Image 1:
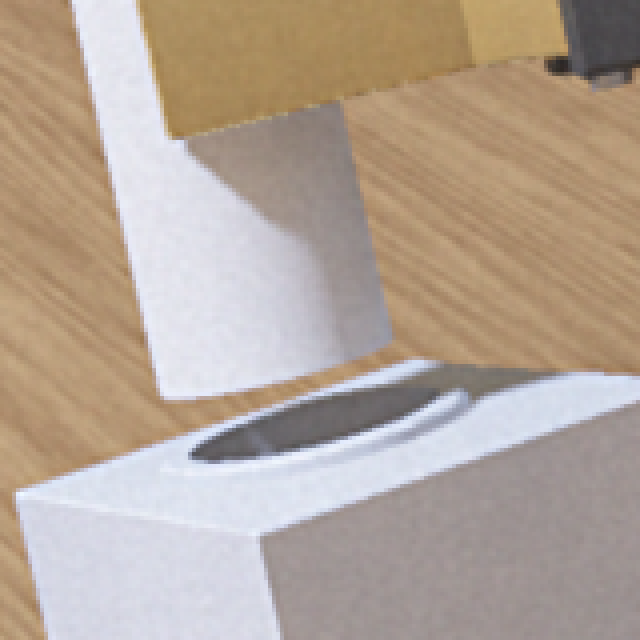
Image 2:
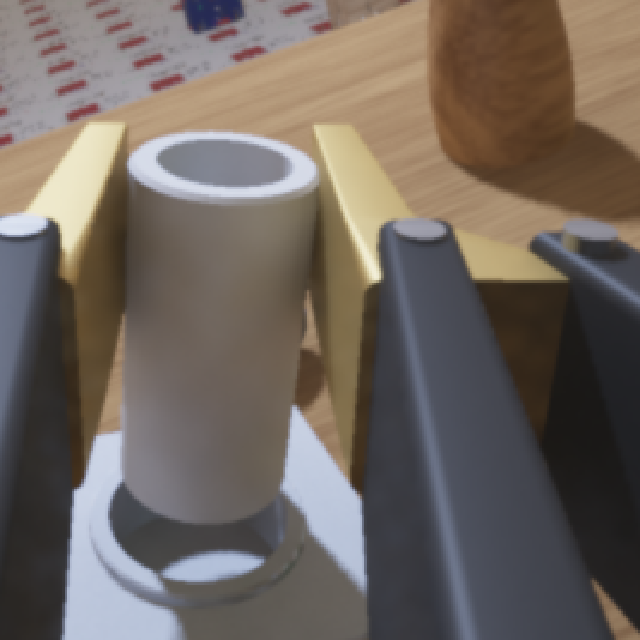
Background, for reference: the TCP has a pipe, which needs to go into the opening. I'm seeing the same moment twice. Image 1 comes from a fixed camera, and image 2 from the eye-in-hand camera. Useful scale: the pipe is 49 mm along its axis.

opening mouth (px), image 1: (314, 423)
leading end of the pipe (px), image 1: (277, 365)
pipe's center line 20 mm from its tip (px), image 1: (236, 182)
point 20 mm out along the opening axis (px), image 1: (272, 241)
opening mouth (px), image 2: (198, 509)
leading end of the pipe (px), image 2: (202, 462)
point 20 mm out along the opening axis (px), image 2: (201, 399)
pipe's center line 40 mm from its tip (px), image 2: (220, 222)
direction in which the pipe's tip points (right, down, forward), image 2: [-0.06, 0.92, 0.38]
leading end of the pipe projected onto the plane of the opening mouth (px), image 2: (201, 498)
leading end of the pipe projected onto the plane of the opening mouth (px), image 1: (292, 428)
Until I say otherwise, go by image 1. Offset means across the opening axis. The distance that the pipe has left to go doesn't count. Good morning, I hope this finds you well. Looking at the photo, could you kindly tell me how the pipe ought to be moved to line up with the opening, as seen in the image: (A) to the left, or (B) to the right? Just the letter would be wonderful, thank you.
B
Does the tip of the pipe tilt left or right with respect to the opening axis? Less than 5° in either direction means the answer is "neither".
neither
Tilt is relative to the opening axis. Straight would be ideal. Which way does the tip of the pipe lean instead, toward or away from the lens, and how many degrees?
Toward the lens, 2°
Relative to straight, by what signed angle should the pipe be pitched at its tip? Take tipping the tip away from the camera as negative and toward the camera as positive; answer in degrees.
-2°
